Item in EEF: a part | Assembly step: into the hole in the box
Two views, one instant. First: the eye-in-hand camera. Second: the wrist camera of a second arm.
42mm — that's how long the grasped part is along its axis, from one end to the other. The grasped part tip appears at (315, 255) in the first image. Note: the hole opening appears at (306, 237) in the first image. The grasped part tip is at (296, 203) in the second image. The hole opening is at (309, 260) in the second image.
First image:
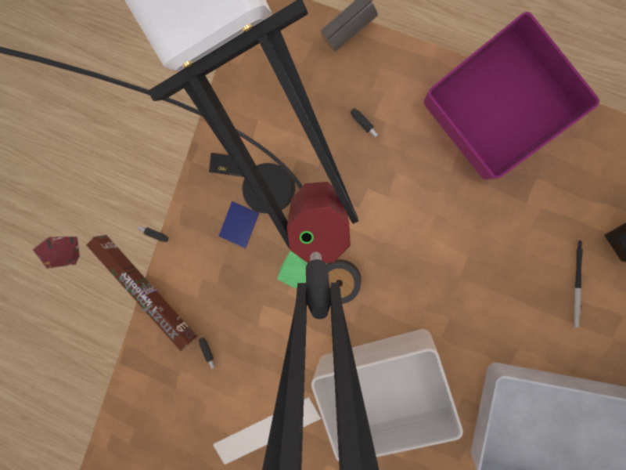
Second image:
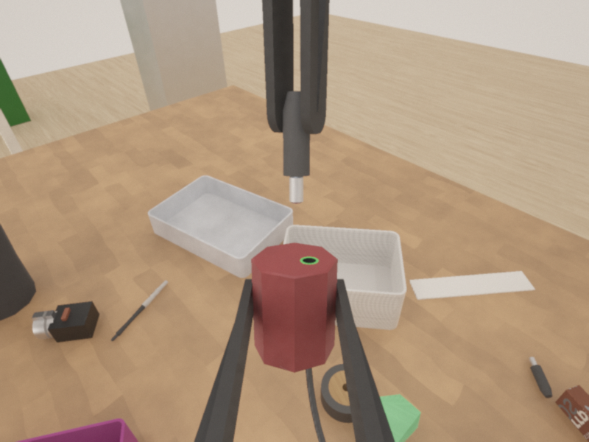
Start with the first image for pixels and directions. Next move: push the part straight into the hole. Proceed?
Not yet. Tilt the part's tail end 2° to the left and 5° nearer to the camera, pivoting on its tip. Shift the part 5.0 mm to the left and 2.2 mm further from the camera. Then slide it straight in.
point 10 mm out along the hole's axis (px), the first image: (306, 245)
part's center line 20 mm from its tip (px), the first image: (317, 280)
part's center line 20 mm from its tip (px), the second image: (296, 152)
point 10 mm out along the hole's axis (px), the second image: (309, 238)
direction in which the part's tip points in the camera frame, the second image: [0.00, 0.97, 0.22]
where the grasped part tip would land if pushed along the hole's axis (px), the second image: (296, 260)
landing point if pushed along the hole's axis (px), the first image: (315, 234)
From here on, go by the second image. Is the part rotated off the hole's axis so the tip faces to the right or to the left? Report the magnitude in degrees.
0°
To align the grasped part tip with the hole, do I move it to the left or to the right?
right
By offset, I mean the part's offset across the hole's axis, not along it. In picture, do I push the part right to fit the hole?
Yes
